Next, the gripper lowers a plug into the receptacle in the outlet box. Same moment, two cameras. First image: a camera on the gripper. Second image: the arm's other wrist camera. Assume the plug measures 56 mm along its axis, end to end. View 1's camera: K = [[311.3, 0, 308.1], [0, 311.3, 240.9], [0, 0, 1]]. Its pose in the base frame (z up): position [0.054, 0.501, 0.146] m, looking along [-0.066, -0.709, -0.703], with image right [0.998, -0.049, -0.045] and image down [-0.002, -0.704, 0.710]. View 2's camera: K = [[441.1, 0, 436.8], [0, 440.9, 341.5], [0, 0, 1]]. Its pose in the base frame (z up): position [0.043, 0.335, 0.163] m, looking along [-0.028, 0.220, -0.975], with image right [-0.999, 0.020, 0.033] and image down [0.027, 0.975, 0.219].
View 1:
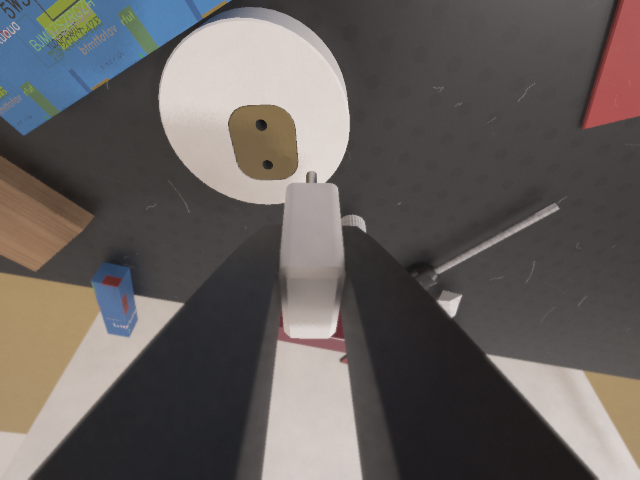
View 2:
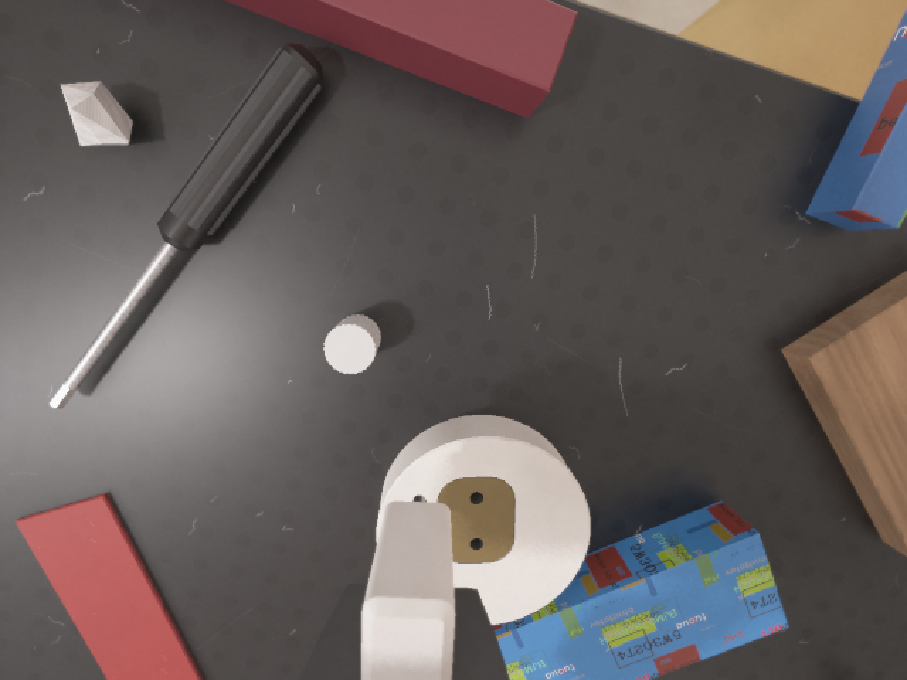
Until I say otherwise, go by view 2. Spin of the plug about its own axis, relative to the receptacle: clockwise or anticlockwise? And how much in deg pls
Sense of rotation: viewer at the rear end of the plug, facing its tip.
4° clockwise
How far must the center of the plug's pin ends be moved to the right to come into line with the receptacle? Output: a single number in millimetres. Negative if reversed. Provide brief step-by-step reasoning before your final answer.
Tip at (418, 528), receptacle at (476, 521)
Gap along the axis ≈ 19.2 mm
Pushed straight in, it lands at (418, 494)
Its miss has a component of 54.8 px to the left
Scale that way ≈ 2.76 px/mm
Offset = 54.8 / 2.76 = 19.9 mm
Answer: 19.9
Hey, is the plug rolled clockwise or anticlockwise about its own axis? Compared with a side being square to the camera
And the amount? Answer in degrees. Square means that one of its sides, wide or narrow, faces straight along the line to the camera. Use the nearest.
2° anticlockwise
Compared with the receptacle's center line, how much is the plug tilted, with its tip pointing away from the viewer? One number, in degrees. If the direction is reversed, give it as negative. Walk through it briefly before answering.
If it were straight, the plug would be seen about 36° from end-on
It's seen about 33° from end-on
Its rear end leans 36 - 33 = 3° toward the viewer, so its tip points away from the viewer
Answer: 3
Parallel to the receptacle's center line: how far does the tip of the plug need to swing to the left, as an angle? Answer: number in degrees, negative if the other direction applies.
2
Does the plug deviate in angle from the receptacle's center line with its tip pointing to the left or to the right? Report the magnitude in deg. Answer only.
2° right
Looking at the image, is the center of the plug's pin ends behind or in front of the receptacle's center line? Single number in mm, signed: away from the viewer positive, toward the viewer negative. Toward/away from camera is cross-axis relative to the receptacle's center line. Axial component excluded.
-13.2
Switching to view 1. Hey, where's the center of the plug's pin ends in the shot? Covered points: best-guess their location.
(311, 193)
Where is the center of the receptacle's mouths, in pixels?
(264, 146)
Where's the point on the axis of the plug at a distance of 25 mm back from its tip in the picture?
(310, 237)
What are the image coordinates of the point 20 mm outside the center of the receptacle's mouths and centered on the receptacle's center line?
(257, 171)
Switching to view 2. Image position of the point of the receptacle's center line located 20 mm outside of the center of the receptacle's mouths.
(483, 559)
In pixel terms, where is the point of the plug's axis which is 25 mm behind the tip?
(414, 584)
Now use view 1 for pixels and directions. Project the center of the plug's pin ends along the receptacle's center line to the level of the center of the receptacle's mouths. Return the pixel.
(312, 168)
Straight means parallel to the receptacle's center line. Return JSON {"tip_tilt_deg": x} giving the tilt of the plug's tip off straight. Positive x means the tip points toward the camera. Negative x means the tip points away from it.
{"tip_tilt_deg": 2}
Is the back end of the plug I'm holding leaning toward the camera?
No.
